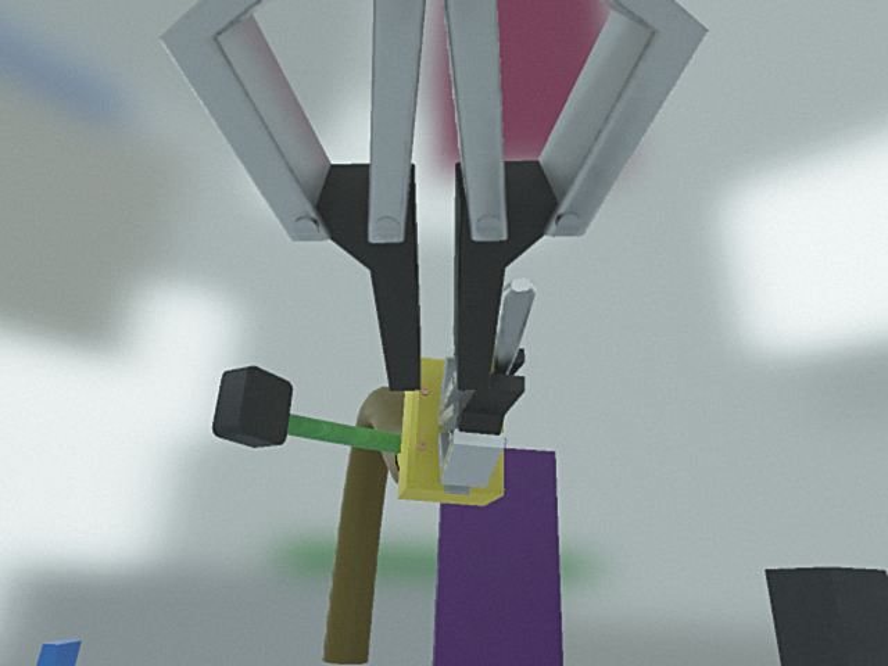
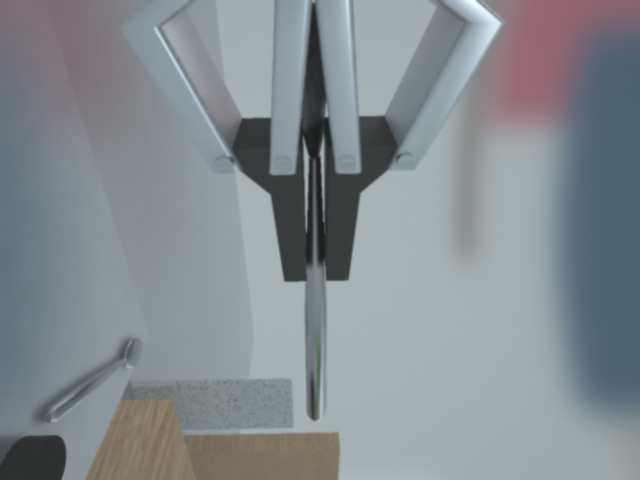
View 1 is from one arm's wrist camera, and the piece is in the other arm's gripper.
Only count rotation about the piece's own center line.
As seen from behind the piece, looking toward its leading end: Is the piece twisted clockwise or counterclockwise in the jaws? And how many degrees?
Clockwise, 11°
